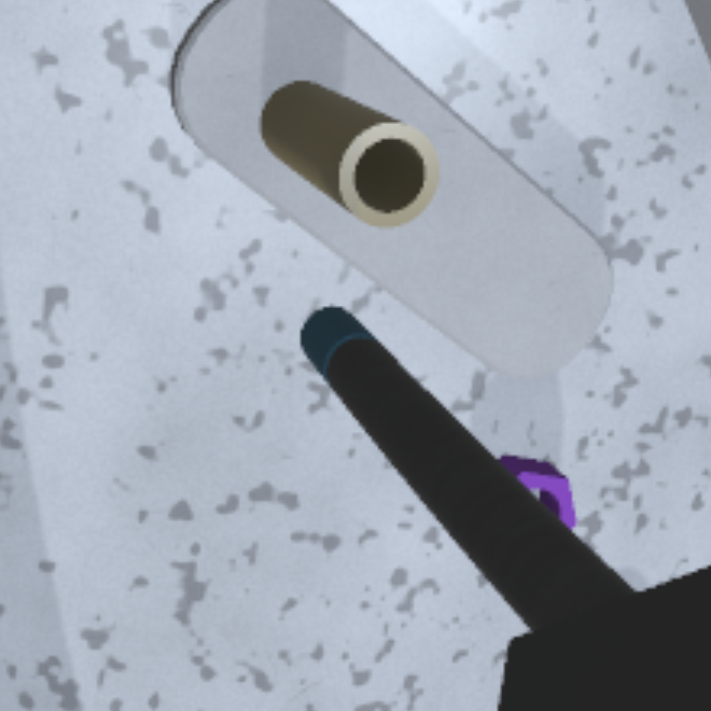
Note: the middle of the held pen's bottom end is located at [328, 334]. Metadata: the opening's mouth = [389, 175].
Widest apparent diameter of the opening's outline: 76 px
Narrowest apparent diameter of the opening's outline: 69 px
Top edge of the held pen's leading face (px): [325, 312]
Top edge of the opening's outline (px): [387, 138]
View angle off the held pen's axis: 22 deg
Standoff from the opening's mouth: 0 mm
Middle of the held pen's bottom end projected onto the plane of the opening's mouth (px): [327, 333]
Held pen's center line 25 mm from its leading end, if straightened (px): [396, 407]
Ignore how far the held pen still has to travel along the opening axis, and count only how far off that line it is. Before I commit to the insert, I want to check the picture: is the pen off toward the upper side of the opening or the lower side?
It's off toward the lower side in the picture.
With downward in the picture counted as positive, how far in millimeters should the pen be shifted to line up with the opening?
-17 mm
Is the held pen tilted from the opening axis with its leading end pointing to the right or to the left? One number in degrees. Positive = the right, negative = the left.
+1
